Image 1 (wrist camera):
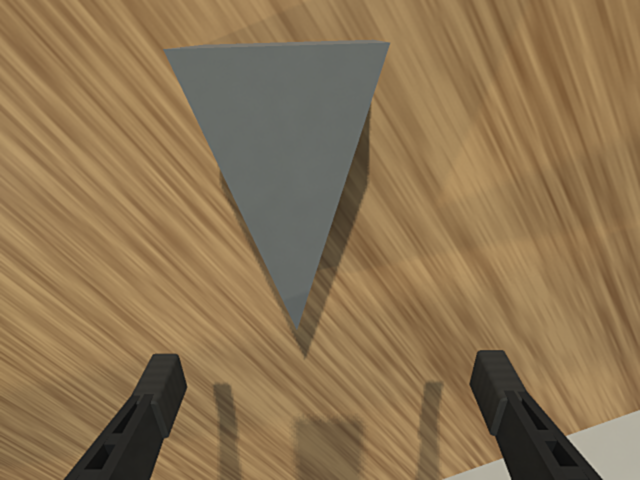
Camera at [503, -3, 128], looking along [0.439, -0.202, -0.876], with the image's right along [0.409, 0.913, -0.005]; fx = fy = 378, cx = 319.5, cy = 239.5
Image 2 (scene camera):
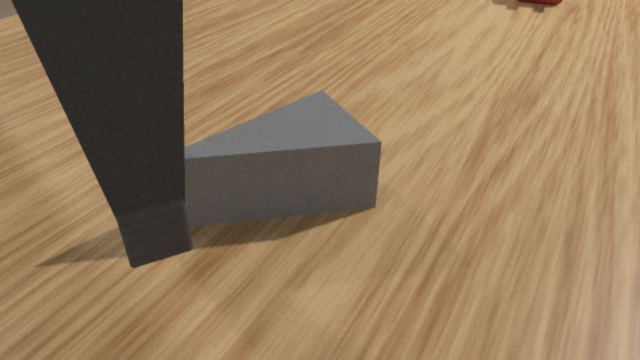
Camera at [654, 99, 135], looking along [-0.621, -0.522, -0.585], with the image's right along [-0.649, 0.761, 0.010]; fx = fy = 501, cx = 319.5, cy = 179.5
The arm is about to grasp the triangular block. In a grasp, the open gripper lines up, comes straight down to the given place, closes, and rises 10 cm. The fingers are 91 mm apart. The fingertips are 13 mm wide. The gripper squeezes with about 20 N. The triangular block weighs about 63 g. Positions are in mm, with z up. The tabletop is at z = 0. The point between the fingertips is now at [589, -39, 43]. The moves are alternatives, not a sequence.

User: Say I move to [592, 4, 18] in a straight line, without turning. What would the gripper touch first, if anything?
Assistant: The triangular block

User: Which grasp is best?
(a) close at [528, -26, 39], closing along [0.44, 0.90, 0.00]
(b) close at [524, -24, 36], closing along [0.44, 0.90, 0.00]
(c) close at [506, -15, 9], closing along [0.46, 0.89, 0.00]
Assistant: (c)

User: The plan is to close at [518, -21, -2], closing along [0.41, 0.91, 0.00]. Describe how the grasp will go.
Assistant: A finger hits the table on the way in.
